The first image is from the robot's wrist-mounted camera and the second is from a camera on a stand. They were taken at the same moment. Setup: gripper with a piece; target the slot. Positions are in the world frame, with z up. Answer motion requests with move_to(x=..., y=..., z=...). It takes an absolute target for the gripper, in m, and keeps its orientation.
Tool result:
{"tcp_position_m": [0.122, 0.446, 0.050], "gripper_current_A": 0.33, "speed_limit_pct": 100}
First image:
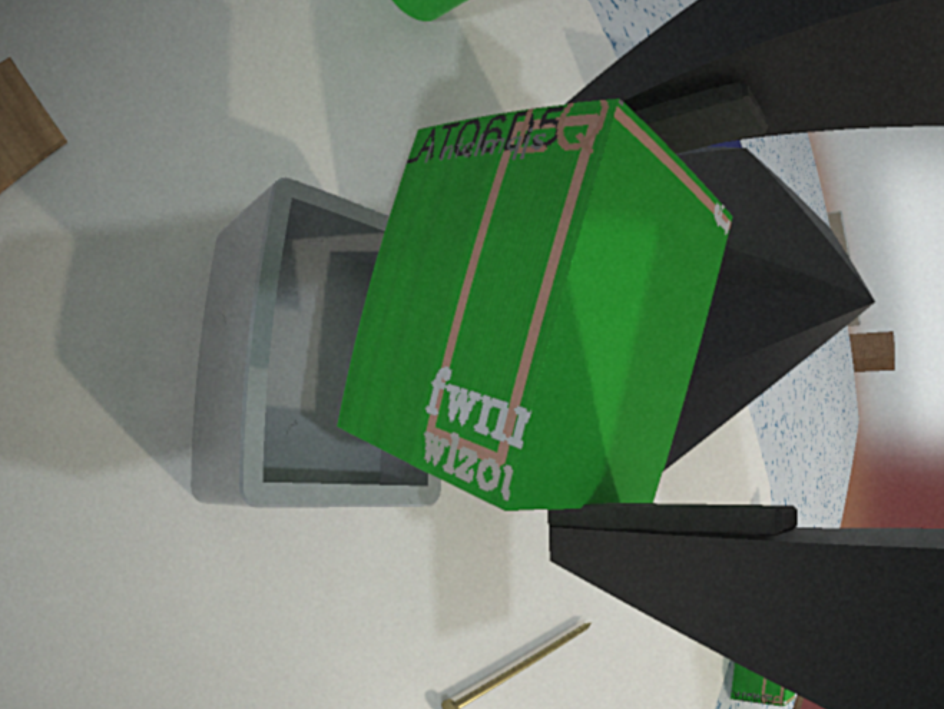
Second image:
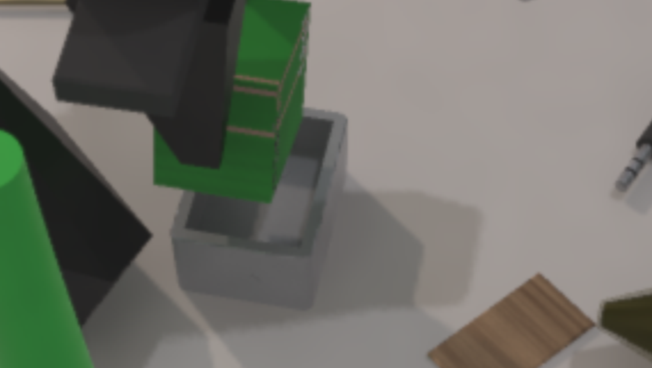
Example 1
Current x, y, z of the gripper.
[0.122, 0.446, 0.050]

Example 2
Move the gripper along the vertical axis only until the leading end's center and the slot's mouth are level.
move_to(x=0.122, y=0.446, z=0.037)

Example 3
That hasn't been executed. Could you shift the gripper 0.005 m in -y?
move_to(x=0.122, y=0.441, z=0.050)
